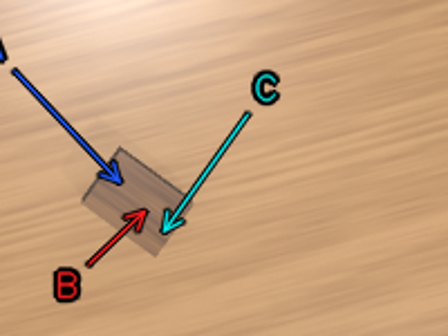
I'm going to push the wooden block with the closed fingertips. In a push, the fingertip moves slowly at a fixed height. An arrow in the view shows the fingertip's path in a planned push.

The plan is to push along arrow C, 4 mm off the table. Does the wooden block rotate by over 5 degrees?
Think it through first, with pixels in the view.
The push goes from (247, 114) to (164, 230).
In the view, it goes mostly down.
The center of mass is at (137, 200).
The push's line passes right of the center of mass.
Pushing down, right of the center of mass, turns it clockwise.
Answer: Yes
